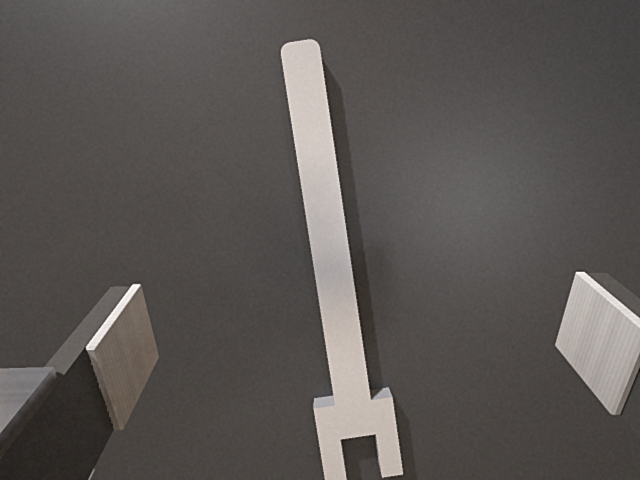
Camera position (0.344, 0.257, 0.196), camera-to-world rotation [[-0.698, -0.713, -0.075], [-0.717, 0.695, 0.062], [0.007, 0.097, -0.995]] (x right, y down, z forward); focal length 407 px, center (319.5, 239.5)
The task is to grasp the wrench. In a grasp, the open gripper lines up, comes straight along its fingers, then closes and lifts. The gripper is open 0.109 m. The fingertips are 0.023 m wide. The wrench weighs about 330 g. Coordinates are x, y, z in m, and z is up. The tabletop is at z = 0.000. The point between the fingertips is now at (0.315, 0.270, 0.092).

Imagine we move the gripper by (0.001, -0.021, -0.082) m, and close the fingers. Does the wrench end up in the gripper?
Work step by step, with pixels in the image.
Open fingertips: (252, 235) and (489, 229)
Their height above the table: 0.010 m
Way in: clear.
The fingers overlap it by 0.005 m from their tips.
Width at the pads: 0.017 m
Once gripped, the pads press on it about 5° from head-on.
Weight: about 330 g
Center of mass: (335, 290)
The pads can hold that.
Answer: Yes

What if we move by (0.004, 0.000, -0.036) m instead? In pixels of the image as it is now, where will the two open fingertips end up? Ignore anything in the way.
(184, 283) and (495, 274)

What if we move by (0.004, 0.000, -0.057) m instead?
(200, 272) and (472, 264)

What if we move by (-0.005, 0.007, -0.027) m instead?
(180, 322) and (508, 312)
